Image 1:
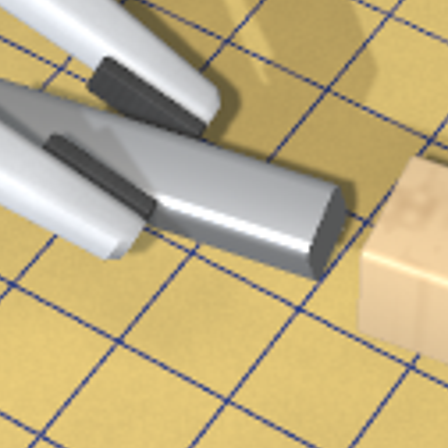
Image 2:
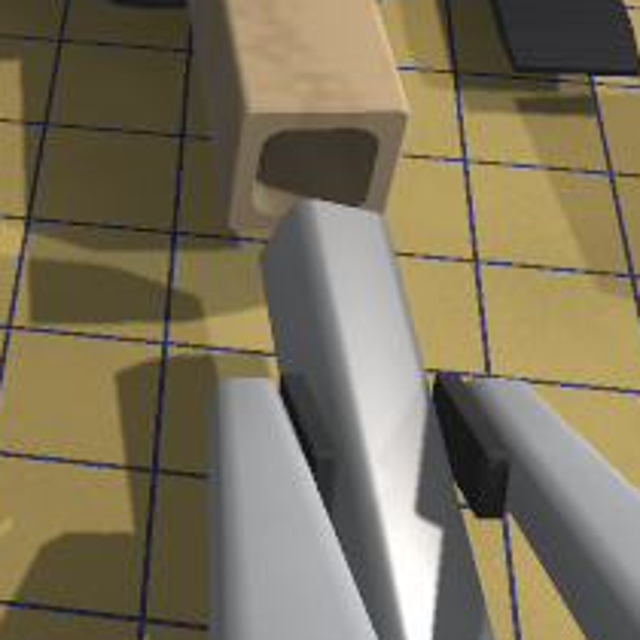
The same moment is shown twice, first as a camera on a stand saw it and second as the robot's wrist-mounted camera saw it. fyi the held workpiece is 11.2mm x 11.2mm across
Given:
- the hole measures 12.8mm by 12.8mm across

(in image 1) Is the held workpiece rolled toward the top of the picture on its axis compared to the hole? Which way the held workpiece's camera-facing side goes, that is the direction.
no
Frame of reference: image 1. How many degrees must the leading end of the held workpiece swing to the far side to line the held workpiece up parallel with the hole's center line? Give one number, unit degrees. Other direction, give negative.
2
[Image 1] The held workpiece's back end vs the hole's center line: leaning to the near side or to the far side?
far side
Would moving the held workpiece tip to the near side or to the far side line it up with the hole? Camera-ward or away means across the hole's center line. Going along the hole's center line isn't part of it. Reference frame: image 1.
near side
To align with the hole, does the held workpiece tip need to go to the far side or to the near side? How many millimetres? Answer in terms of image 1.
2.1 mm to the near side
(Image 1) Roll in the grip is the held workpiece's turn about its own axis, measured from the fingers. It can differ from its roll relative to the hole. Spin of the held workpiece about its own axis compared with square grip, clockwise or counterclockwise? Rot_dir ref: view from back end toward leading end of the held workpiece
clockwise
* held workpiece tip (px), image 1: (327, 234)
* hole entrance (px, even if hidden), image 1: (384, 243)
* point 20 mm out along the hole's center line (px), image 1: (245, 195)
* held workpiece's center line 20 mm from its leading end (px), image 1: (191, 189)
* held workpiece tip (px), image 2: (321, 240)
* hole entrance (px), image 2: (314, 172)
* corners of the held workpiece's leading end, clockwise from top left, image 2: (297, 195), (394, 216), (344, 283), (251, 264)
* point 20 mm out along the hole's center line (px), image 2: (346, 308)
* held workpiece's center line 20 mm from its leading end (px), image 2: (354, 390)
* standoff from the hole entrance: 8.1 mm
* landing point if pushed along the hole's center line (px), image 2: (309, 188)
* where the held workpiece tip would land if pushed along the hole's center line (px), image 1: (384, 253)
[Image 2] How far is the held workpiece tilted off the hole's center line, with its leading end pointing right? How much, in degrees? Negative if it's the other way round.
1
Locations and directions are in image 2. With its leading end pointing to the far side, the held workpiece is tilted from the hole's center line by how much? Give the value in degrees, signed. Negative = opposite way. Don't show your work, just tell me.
-2
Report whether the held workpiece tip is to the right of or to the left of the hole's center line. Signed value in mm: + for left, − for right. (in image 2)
0.9
